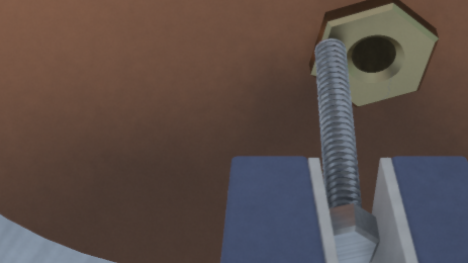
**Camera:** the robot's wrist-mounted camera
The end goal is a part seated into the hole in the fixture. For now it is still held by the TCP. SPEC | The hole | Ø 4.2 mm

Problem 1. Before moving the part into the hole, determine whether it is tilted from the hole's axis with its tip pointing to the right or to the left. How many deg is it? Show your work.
Tip at (330, 49)
20 mm back along its center line: (343, 206)
If it were straight, that would be at (357, 190)
The difference has a component of 17.3 px to the left
At about 12.32 px/mm, that's 17.3 / 12.32 = 1.4 mm
Its tail end leans asin(1.4 / 20) = 4° that way, so its tip points to the right
=> right, 4 degrees
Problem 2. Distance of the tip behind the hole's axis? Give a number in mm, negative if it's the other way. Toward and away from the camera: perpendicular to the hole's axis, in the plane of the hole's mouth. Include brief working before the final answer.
Tip at (330, 49), hole at (374, 59)
Gap along the axis ≈ 0.3 mm
Pushed straight in, it lands at (330, 47)
Its miss has a component of 21.1 px toward the viewer
Scale that way ≈ 8.5 px/mm
Offset = 21.1 / 8.5 = 2.5 mm
=> -2.5
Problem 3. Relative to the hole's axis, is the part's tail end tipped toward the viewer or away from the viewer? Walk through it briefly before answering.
Tip at (330, 49)
20 mm back along its center line: (343, 206)
If it were straight, that would be at (357, 190)
The difference has a component of 13.7 px away from the viewer
At about 9.03 px/mm, that's 13.7 / 9.03 = 1.5 mm
Its tail end leans asin(1.5 / 20) = 4° that way, so its tip points toward the viewer
=> away
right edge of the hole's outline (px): (397, 54)
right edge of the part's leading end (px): (345, 46)
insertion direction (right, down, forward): [0.01, -0.60, 0.80]
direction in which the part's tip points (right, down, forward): [0.06, -0.67, 0.74]
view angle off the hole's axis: 37 degrees
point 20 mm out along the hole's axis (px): (408, 201)
